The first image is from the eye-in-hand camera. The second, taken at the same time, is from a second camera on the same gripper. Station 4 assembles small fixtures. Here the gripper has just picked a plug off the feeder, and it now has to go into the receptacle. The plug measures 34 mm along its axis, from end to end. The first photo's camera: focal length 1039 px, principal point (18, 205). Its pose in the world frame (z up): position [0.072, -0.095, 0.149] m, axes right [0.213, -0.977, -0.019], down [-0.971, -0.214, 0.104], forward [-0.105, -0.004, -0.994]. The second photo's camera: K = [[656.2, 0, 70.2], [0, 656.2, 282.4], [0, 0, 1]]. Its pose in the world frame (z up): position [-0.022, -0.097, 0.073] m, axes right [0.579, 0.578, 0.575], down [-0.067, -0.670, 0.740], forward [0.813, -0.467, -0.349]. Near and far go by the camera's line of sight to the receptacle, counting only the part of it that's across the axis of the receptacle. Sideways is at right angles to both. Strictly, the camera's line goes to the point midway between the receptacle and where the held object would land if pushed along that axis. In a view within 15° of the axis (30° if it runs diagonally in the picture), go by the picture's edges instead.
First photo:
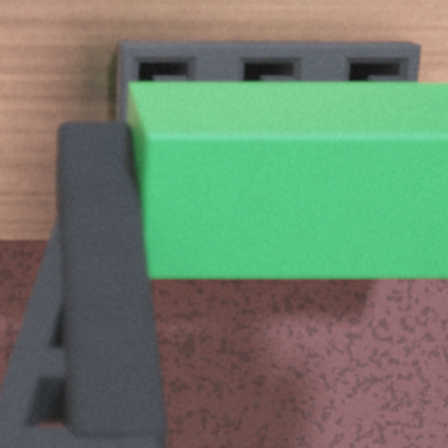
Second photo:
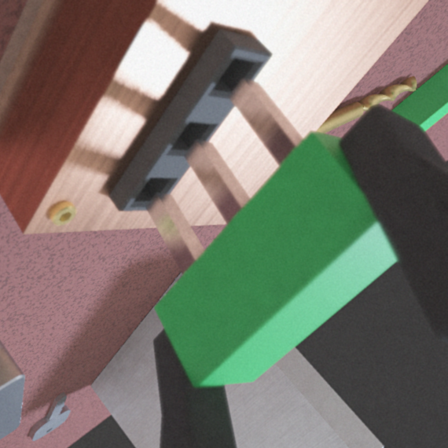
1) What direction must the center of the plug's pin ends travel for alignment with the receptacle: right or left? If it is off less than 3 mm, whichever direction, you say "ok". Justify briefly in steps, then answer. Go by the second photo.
Leading end at (198, 149), receptacle at (192, 139)
Gap along the axis ≈ 2.1 mm
Pushed straight in, it lands at (191, 140)
Its miss has a component of 1.6 px left
Scale that way ≈ 6.3 px/mm
Offset = 1.6 / 6.3 = 0.3 mm
Answer: ok
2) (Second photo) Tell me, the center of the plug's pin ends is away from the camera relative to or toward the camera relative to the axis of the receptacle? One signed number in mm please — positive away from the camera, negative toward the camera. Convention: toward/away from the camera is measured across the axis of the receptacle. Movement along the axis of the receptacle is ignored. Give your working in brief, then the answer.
The second photo: leading end at (198, 149), receptacle at (192, 139)
The first photo: leading end at (275, 91), receptacle at (268, 88)
Let g be the gap along the axis, d the offset away from the second photo's camera, and s the offset to the right in the second photo
s ≈ -0.3 mm
In the second photo it looks 1.8 mm out along the axis: 0.86 g + 0.51 d = 1.8
In the first photo it looks -0.1 mm across the axis (down is positive): -0.99 d + 0.12 s = -0.1
Solving: g = 2.1 mm, d = 0.1 mm
Answer: 0.1
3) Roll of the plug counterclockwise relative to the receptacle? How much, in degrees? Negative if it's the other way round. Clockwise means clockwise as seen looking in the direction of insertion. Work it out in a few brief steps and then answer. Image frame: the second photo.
Across its leading end, its midline runs from (153, 208) to (250, 79)
Matched to the receptacle, that would run from (153, 208) to (250, 79)
So it's rolled about 0°
Answer: 0
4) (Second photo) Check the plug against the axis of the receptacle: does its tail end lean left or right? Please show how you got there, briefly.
Leading end at (198, 149)
30 mm back along its center line: (292, 293)
If it were straight, that would be at (313, 290)
The difference has a component of 18.0 px left
At about 7.34 px/mm, that's 18.0 / 7.34 = 2.5 mm
Its tail end leans asin(2.5 / 30) = 5° that way, so its leading end points right
Answer: left
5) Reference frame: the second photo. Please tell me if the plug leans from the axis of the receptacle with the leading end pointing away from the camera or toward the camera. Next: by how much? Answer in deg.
away, 7 degrees
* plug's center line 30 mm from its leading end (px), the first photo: (354, 193)
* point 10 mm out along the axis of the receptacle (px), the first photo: (289, 102)
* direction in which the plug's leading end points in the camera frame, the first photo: [0.00, -0.39, 0.92]
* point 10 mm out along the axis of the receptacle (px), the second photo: (226, 181)
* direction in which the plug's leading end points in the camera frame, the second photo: [-0.34, -0.78, 0.53]
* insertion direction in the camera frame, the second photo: [-0.46, -0.76, 0.45]
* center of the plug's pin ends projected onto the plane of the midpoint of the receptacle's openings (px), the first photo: (271, 88)
